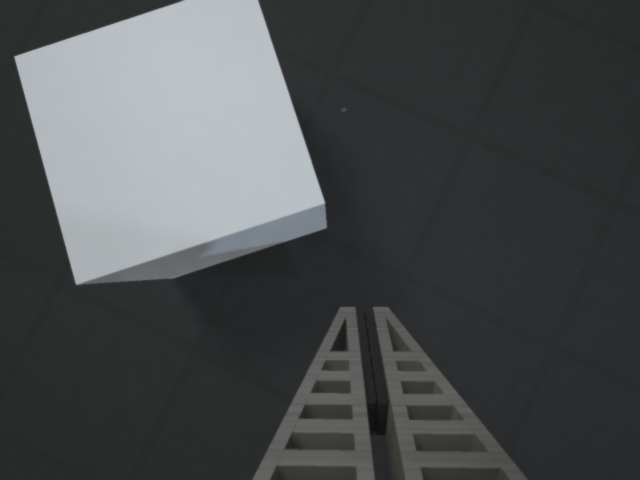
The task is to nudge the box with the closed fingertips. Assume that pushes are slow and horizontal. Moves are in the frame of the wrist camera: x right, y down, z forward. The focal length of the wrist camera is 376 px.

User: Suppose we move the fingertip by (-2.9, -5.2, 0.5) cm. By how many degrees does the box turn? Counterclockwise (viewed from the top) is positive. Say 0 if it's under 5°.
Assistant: 26
